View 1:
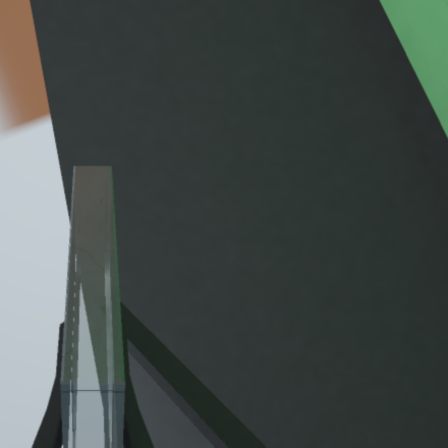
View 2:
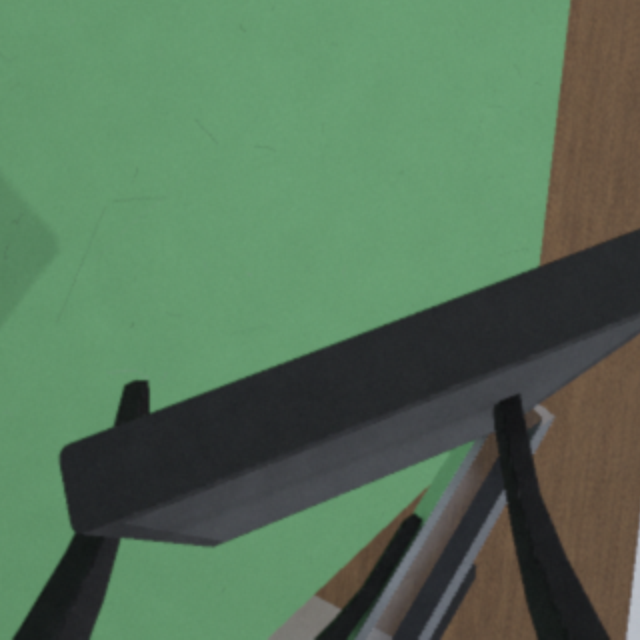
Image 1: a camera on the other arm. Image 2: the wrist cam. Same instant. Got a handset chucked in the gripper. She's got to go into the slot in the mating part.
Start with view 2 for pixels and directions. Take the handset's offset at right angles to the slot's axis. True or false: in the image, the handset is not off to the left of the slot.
False
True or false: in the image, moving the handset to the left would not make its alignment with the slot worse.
False
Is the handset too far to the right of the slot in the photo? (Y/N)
N
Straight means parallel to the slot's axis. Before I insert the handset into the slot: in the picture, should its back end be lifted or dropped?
Lifted
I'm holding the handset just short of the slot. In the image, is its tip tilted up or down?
Up
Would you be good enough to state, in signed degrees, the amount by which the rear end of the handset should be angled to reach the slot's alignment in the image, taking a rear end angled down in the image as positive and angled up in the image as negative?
-4°
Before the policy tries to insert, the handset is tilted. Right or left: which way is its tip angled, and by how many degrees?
Right, 5 degrees
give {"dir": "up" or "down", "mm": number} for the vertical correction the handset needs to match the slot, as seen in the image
{"dir": "down", "mm": 14.3}
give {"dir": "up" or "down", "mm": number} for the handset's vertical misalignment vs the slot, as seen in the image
{"dir": "up", "mm": 14.3}
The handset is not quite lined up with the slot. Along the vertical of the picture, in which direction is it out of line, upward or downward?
Upward
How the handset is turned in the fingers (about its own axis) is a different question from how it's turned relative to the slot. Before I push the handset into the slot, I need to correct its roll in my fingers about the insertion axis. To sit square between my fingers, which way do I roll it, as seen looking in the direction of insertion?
Clockwise
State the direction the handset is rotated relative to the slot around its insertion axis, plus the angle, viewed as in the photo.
clockwise, 33°
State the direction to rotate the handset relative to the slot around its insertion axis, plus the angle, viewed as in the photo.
counterclockwise, 33°
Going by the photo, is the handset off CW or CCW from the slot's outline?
It's off 33° CW.
